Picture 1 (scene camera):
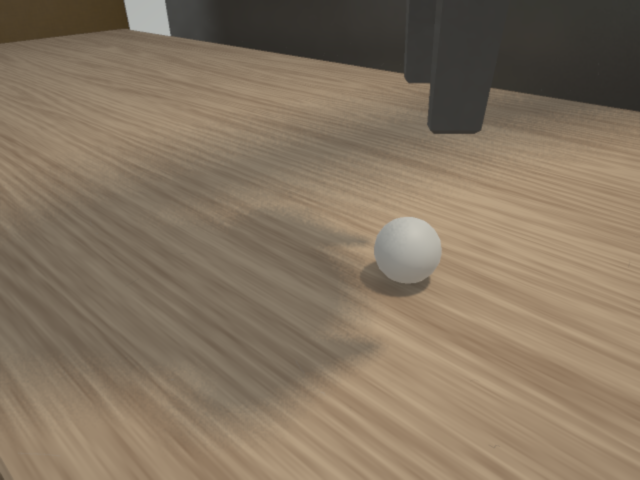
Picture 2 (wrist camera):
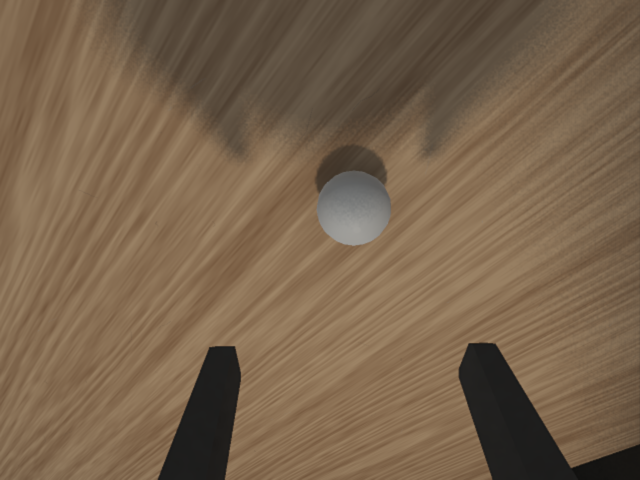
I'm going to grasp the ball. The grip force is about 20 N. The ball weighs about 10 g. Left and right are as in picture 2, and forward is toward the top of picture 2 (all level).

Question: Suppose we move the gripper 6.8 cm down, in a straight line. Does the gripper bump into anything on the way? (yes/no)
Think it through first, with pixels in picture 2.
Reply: Path of the gripper's tip: (351, 358) to (338, 222)
Height above the table: 8.8 cm to 2.0 cm
Nothing is in the way.
Answer: no

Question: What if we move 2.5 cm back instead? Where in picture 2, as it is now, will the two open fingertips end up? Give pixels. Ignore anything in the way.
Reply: (248, 404) and (445, 402)

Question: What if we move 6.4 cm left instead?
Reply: (13, 362) and (242, 359)

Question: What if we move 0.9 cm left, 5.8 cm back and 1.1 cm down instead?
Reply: (239, 421) and (399, 418)

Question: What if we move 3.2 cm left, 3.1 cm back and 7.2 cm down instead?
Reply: (203, 271) and (336, 269)
